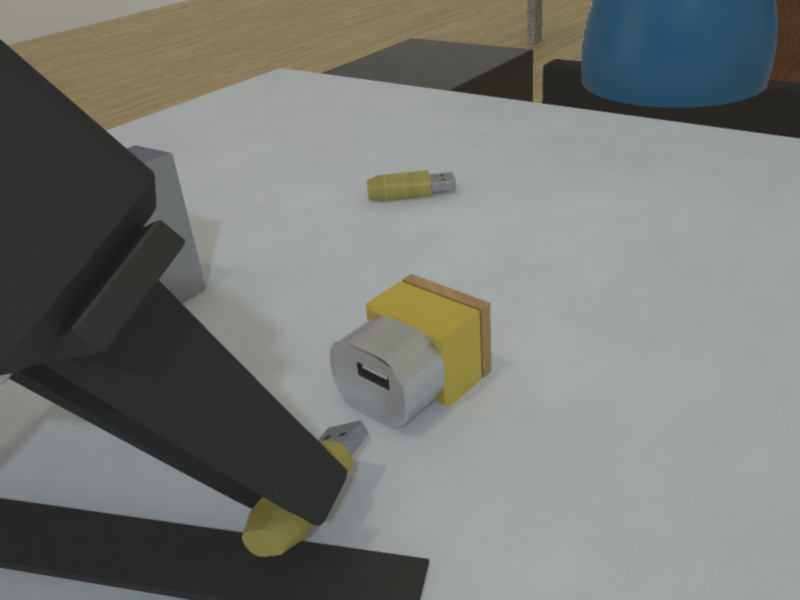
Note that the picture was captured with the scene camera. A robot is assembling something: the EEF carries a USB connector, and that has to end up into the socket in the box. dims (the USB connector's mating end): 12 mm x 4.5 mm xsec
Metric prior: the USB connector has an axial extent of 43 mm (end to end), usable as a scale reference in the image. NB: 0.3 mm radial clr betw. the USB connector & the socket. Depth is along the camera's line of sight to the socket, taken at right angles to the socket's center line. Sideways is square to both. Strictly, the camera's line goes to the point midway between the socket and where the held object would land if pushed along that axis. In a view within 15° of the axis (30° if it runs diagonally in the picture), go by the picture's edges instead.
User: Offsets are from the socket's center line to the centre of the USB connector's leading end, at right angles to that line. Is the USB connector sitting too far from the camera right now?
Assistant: No
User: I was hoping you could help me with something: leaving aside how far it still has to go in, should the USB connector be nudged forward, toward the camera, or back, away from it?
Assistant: back
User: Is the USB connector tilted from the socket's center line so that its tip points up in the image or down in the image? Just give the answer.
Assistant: up
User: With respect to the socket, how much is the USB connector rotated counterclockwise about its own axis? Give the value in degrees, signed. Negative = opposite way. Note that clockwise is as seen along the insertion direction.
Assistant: 27
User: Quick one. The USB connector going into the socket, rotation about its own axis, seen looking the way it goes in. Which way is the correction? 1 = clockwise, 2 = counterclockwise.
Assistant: 1
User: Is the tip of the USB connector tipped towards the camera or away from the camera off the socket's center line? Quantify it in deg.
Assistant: 15° away
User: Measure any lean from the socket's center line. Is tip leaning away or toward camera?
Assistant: away
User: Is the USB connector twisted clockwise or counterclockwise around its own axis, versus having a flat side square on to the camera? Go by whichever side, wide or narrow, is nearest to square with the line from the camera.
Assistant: clockwise
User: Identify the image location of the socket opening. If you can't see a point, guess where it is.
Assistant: [372, 375]
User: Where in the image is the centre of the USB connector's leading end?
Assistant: [348, 430]
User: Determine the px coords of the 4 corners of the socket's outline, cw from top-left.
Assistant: [356, 361], [388, 376], [390, 390], [358, 375]
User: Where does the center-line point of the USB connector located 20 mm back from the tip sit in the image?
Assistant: [312, 477]
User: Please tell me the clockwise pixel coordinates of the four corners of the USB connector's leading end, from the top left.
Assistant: [327, 427], [361, 419], [369, 433], [335, 440]
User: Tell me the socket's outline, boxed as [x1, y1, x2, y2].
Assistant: [356, 361, 390, 390]
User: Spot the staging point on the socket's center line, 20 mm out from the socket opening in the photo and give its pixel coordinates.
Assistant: [322, 413]
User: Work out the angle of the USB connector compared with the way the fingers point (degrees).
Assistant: 70
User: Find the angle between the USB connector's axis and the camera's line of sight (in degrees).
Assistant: 47
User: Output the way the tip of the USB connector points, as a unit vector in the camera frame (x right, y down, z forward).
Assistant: [0.39, -0.44, 0.81]
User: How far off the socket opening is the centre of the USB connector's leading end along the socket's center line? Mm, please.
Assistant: 17.5 mm
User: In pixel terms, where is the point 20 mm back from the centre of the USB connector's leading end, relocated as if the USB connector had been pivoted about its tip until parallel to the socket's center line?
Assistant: [293, 473]
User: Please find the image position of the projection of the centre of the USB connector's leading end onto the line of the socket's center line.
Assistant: [329, 408]
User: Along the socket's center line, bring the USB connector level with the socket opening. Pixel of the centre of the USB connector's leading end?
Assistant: [391, 396]
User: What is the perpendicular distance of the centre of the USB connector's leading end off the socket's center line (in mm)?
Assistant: 7.9
